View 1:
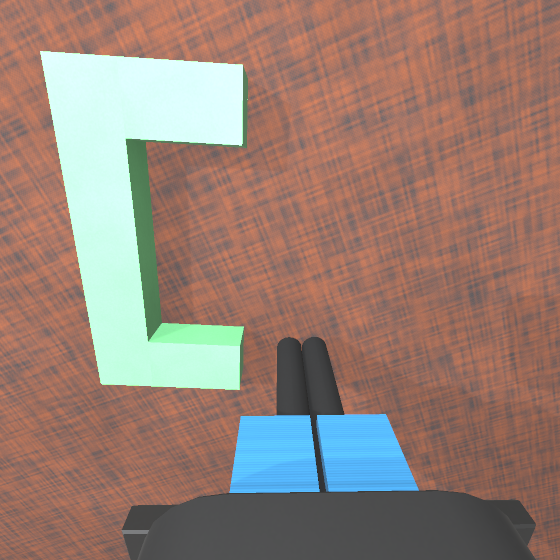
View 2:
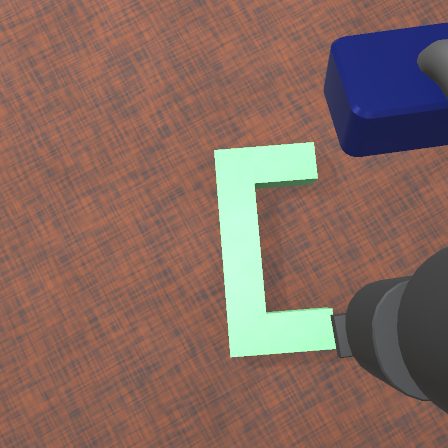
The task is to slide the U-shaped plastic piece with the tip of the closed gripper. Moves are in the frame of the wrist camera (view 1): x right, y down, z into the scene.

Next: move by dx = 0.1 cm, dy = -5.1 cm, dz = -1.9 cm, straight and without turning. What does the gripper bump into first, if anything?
Nothing

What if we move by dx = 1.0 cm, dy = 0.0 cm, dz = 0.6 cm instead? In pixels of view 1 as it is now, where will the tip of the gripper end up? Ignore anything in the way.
(321, 347)

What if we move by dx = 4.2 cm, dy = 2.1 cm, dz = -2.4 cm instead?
(410, 417)

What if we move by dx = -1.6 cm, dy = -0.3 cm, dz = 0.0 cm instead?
(267, 343)

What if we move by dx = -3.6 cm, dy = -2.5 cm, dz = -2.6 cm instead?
(215, 302)

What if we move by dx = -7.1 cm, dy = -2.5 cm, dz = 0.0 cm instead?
(153, 297)
